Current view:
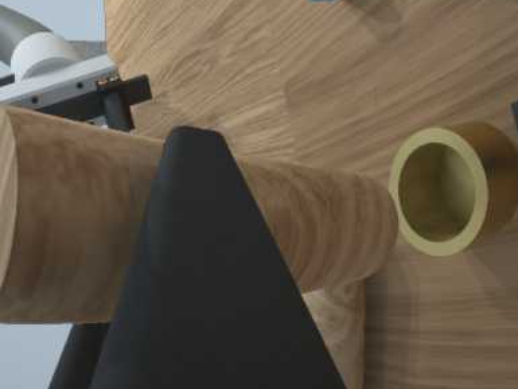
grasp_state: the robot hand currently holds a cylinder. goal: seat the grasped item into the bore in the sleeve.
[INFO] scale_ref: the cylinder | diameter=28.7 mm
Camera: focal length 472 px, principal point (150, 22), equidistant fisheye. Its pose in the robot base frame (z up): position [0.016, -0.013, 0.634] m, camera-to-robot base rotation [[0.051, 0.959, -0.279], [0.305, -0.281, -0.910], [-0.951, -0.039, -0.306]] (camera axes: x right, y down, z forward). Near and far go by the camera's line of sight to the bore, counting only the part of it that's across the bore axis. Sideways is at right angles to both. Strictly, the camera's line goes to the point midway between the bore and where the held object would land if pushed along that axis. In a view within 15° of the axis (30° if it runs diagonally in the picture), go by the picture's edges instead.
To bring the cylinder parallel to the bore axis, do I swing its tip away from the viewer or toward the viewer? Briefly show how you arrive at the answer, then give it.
If it were straight, the cylinder would be seen about 50° from end-on
It's seen about 28° from end-on
Its tail end leans 50 - 28 = 22° toward the viewer, so its tip points away from the viewer
Final answer: toward

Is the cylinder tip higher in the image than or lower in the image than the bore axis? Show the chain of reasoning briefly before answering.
Tip at (347, 226), bore at (434, 193)
Gap along the axis ≈ 38.3 mm
Pushed straight in, it lands at (438, 200)
Its miss has a component of 7.9 px toward the bottom of the picture
Scale that way ≈ 3.18 px/mm
Offset = 7.9 / 3.18 = 2.5 mm
Final answer: lower

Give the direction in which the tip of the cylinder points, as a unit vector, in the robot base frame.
[0.17, -0.36, -0.92]

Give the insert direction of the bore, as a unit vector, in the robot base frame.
[0.00, 0.00, -1.00]

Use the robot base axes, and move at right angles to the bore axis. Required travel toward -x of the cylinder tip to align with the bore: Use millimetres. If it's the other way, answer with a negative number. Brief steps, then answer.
Move toward the bottom of the picture ≈ -2.5 mm, along [0.97, 0.22, 0.00]
Move away from the viewer ≈ 0.8 mm, along [0.22, -0.97, 0.00]
x: -2.5 × 0.97 + 0.8 × 0.22 = -2.2 mm
Final answer: 2.2

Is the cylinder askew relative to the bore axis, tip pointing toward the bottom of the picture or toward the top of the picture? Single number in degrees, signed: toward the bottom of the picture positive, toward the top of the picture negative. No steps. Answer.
5

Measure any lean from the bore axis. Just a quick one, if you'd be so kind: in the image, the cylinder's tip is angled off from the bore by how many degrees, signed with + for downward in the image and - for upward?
+5°

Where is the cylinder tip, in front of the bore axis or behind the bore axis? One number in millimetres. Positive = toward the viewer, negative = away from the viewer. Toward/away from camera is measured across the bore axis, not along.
0.8

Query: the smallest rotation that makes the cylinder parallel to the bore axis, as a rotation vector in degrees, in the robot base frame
[21, 10, 0]

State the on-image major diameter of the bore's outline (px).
100

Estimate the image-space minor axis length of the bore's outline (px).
76

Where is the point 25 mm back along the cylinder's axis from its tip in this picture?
(294, 229)

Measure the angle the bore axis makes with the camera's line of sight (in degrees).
39

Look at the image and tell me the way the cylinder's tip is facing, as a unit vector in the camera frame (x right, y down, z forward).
[0.77, 0.30, 0.56]
